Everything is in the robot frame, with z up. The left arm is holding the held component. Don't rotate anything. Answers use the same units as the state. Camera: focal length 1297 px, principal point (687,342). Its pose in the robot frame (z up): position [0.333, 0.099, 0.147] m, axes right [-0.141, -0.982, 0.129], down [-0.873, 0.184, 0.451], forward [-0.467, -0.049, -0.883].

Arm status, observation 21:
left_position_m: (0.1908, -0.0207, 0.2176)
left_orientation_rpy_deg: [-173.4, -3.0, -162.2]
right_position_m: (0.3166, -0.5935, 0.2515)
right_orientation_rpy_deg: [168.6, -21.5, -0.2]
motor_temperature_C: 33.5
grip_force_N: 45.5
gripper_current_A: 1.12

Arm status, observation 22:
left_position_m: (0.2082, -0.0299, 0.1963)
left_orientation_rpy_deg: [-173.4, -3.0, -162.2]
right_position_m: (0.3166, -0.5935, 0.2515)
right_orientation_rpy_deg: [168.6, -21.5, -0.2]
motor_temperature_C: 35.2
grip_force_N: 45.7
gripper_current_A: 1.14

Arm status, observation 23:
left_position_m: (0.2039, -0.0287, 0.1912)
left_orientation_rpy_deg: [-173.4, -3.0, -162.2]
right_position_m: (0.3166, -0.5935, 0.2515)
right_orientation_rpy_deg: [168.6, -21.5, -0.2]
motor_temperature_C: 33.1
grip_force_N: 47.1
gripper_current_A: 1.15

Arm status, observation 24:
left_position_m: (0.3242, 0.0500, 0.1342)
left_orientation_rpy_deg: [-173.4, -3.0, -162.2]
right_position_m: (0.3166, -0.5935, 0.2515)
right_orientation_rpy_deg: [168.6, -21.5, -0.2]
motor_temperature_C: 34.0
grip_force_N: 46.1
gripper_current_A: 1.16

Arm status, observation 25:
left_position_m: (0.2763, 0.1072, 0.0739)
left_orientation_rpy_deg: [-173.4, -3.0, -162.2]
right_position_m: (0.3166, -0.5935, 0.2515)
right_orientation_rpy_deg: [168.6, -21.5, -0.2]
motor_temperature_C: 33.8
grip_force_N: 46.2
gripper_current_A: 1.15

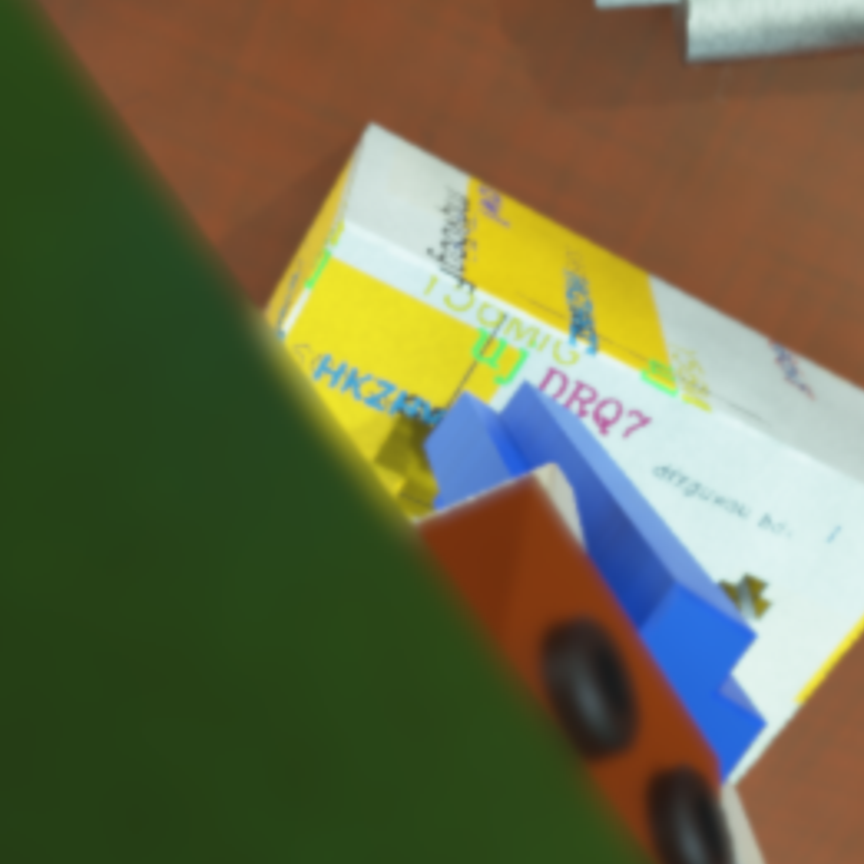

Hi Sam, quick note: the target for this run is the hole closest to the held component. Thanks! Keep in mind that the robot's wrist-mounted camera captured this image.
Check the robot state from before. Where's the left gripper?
(0.2763, 0.1072, 0.0739)

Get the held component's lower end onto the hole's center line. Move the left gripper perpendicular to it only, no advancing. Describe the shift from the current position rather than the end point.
(-0.0063, 0.0070, 0.0000)

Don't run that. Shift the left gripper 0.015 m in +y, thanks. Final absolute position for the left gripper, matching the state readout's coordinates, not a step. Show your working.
Now at (0.2763, 0.1072, 0.0739)
Move by (0.0000, 0.0150, 0.0000)
x: 0.2763 + 0.0000 = 0.2763
y: 0.1072 + 0.0150 = 0.1222
z: 0.0739 + 0.0000 = 0.0739
Answer: (0.2763, 0.1222, 0.0739)

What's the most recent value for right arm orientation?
[168.6, -21.5, -0.2]
